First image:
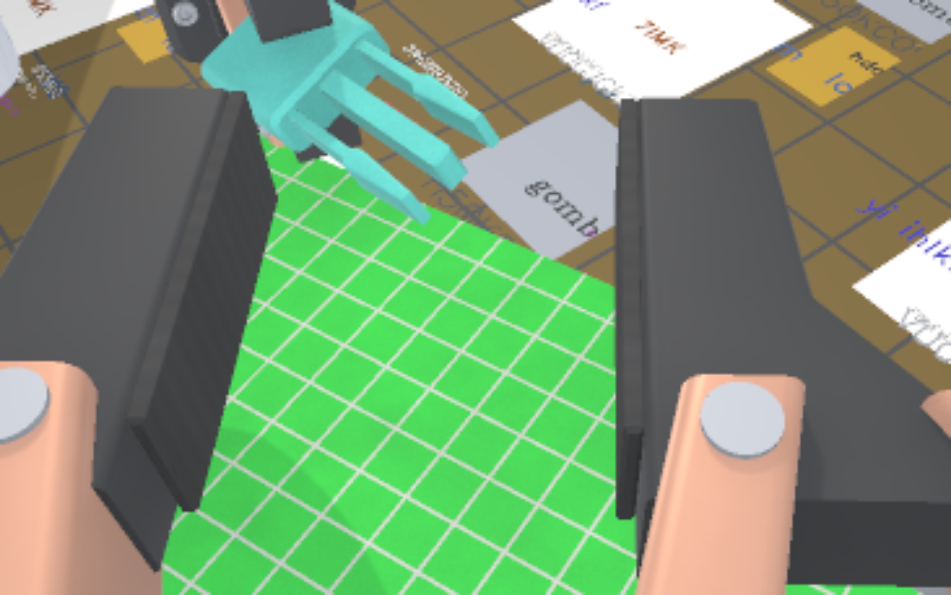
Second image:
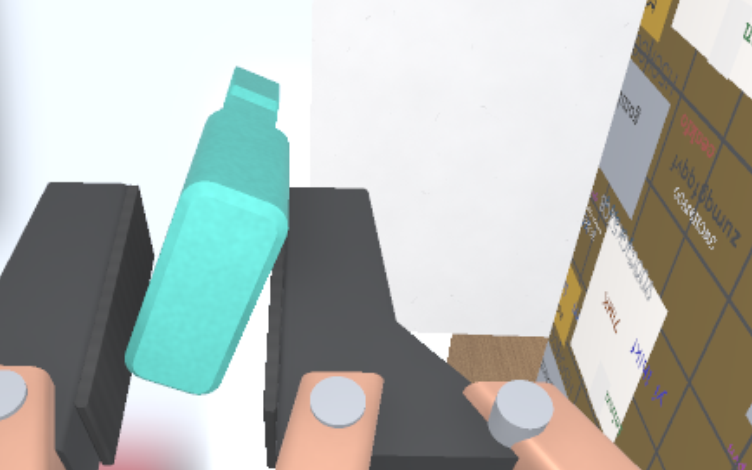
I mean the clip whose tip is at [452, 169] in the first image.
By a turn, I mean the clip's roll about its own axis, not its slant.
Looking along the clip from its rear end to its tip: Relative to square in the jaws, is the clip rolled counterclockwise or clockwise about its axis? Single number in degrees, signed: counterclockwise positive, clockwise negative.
-21

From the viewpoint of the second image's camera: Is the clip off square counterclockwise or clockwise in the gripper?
clockwise

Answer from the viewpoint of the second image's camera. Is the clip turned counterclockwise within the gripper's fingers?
no

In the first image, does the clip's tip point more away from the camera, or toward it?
toward

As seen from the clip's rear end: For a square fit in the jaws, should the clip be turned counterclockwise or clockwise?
counterclockwise
